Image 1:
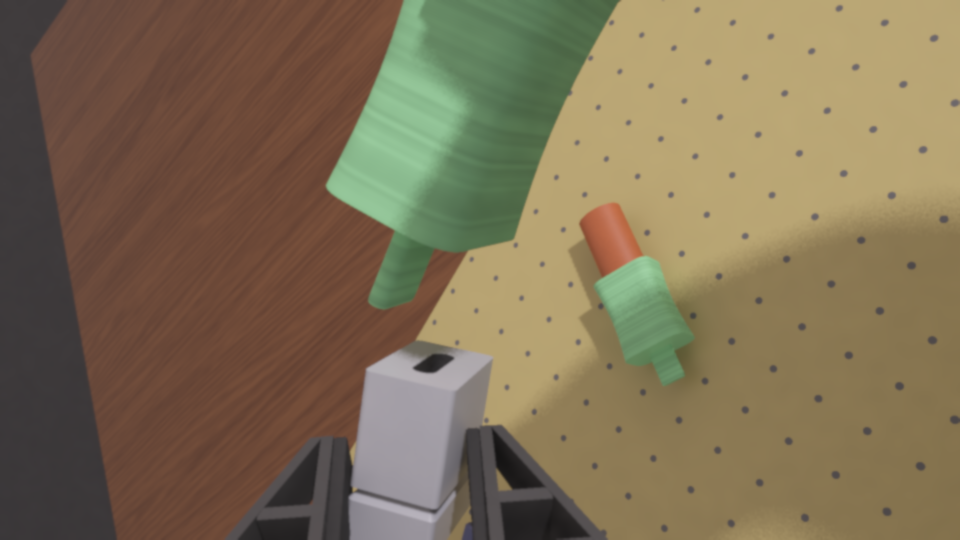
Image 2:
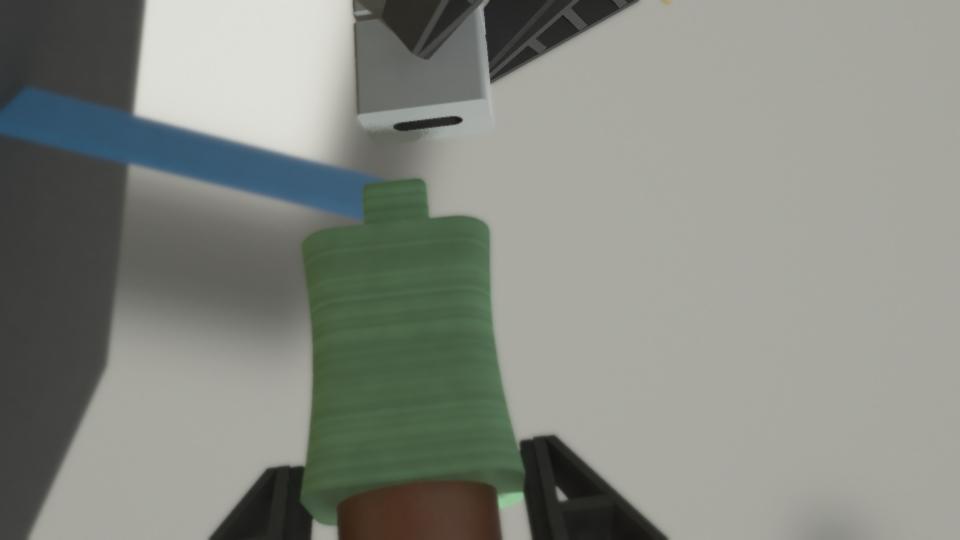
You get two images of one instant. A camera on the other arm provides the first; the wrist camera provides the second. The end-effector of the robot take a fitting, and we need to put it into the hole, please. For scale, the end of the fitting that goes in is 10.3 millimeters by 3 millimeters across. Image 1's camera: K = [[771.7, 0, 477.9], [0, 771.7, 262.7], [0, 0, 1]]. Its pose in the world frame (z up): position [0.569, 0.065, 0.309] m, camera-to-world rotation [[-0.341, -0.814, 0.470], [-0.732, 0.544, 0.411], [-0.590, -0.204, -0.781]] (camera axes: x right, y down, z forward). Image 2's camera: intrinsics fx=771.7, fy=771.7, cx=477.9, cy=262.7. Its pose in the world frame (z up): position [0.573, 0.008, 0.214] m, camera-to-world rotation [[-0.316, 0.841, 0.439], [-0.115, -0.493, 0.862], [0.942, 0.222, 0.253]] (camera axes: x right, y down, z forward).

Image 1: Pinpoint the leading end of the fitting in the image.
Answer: (391, 300)
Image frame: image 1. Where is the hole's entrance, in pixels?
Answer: (434, 362)
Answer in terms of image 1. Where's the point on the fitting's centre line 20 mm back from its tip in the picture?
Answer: (443, 171)
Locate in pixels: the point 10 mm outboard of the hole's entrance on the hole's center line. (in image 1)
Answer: (445, 288)
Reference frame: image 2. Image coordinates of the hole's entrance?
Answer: (427, 123)
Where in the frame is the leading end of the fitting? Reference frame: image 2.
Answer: (394, 185)
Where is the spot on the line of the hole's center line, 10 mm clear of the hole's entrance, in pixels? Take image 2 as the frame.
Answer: (431, 186)
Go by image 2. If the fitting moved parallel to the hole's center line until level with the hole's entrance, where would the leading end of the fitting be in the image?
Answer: (392, 154)
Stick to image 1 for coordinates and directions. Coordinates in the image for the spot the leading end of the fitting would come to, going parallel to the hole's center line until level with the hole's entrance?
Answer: (386, 335)
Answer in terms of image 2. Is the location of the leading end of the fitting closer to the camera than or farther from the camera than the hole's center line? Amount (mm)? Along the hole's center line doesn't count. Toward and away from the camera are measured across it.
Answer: 11.2 mm farther
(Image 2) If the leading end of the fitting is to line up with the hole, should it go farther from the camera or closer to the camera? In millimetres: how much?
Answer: 11.2 mm closer
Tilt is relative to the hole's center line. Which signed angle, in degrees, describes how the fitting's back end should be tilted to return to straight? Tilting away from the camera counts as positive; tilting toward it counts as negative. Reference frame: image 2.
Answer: +16.2°
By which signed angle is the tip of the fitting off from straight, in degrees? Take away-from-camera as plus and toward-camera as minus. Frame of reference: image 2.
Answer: +16.2°
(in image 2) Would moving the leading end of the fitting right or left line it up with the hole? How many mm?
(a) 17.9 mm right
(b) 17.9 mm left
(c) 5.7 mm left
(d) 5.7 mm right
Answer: d
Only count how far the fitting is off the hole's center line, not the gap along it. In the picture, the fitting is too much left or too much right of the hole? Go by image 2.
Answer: Too much left
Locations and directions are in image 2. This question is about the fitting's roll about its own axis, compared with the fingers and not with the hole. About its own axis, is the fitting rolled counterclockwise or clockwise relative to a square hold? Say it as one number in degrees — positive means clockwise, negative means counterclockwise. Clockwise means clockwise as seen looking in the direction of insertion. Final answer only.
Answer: 0.0
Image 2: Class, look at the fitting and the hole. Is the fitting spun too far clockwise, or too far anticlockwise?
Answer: clockwise
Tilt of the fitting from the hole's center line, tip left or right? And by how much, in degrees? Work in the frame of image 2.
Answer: 1.4° left
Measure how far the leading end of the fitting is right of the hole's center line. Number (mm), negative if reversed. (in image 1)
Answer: -7.0
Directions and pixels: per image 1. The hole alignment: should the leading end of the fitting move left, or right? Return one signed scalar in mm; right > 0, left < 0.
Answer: 7.0
